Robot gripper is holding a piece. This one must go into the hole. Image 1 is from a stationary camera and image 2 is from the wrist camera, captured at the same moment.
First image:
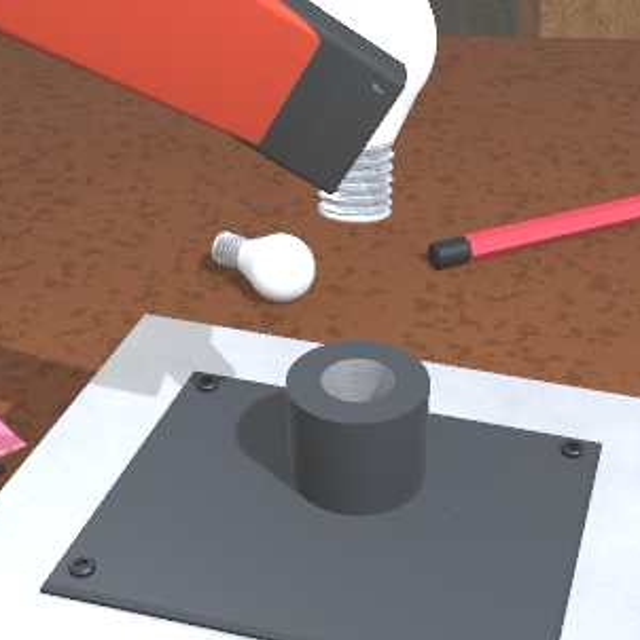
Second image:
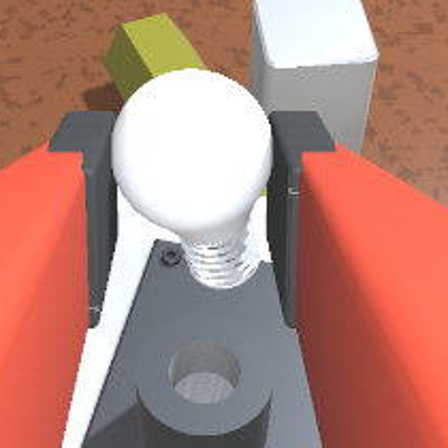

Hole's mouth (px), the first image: [358, 379]
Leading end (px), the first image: [354, 213]
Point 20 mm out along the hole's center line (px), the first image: [357, 284]
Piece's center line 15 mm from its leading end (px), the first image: [356, 116]
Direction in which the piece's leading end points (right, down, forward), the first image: [-0.05, 0.87, 0.49]
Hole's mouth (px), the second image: [204, 371]
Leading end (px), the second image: [225, 260]
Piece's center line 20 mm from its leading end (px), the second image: [200, 179]
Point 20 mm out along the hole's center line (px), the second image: [205, 311]
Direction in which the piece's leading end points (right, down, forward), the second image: [0.21, 0.68, 0.70]
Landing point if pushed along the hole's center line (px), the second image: [220, 371]
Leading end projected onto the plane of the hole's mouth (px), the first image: [356, 389]
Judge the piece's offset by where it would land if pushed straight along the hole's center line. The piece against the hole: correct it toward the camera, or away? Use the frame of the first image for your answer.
away
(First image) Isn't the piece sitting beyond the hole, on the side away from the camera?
No
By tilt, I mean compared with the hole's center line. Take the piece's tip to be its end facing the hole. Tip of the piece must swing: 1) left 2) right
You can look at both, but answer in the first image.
2
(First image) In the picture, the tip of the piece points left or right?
left
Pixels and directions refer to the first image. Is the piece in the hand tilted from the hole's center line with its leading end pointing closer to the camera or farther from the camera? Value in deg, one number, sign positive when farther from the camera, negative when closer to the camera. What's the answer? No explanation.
-12
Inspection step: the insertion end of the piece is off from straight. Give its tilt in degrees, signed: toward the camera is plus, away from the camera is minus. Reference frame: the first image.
12°
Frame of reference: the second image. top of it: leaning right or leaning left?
left
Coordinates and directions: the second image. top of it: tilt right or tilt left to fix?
right
